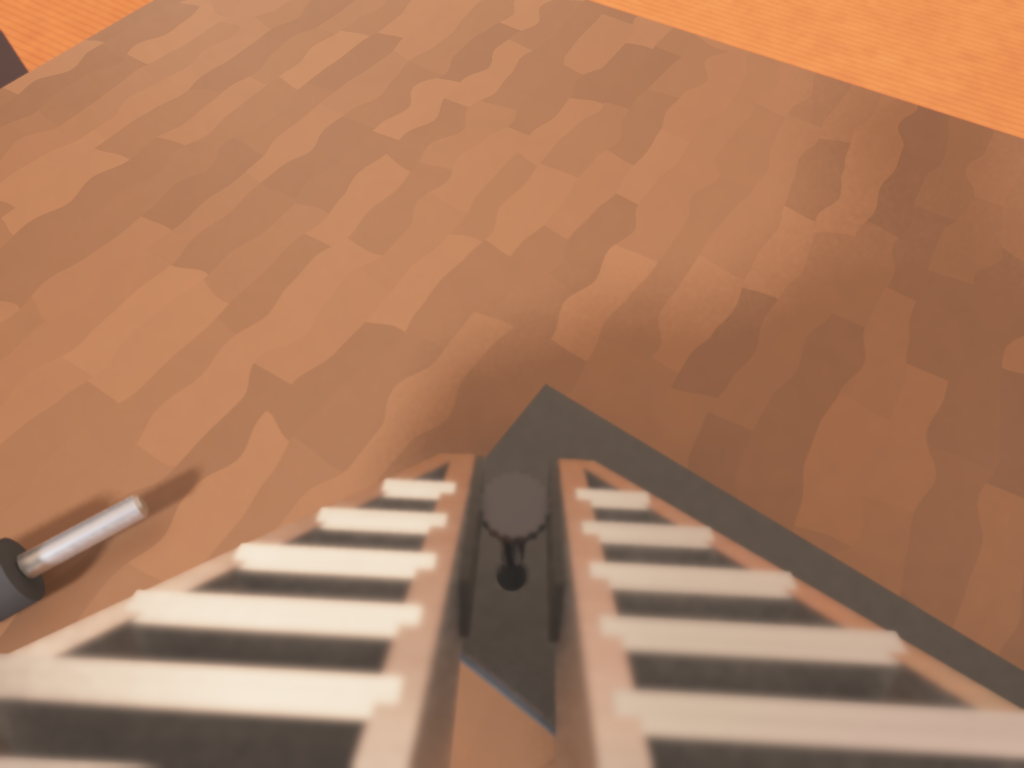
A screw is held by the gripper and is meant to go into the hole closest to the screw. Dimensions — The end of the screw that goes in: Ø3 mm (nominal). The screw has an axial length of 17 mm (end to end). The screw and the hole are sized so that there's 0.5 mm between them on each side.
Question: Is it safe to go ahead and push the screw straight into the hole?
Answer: Yes. It's lined up and straight, so guide it straight in.

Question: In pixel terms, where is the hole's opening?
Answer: (511, 575)

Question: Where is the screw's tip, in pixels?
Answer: (512, 555)

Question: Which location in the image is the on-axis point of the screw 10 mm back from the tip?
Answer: (513, 527)

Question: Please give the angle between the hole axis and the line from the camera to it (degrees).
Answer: 16

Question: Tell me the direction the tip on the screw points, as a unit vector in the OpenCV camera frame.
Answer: [0.00, 0.54, 0.84]

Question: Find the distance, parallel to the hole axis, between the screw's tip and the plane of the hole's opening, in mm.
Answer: 7.0 mm

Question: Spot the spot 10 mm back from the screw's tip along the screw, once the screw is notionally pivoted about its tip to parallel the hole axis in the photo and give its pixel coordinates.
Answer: (513, 527)

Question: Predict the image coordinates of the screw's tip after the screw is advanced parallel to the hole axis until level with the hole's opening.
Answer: (511, 571)

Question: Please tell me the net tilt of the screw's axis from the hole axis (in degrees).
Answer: 0

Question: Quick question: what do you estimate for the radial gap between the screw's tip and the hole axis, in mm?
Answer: 0.5
